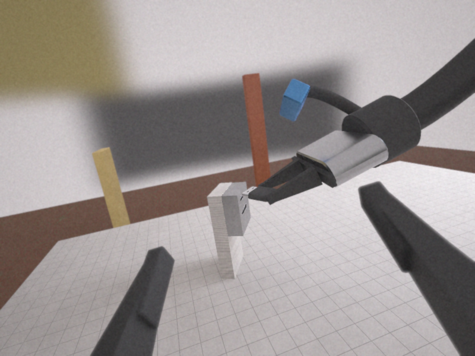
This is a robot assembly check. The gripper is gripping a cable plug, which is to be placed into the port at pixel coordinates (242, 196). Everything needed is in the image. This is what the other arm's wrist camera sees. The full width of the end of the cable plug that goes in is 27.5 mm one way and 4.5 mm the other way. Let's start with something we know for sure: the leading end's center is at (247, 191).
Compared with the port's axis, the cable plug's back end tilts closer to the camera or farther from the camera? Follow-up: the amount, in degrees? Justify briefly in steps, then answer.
If it were straight, the cable plug would be seen about 77° from end-on
It's seen about 62° from end-on
Its back end leans 77 - 62 = 15° closer to the camera, so its leading end points farther from the camera
Answer: 15° closer

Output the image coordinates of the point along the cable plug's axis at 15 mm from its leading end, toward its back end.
(258, 193)

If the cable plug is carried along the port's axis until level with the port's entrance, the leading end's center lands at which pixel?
(239, 191)
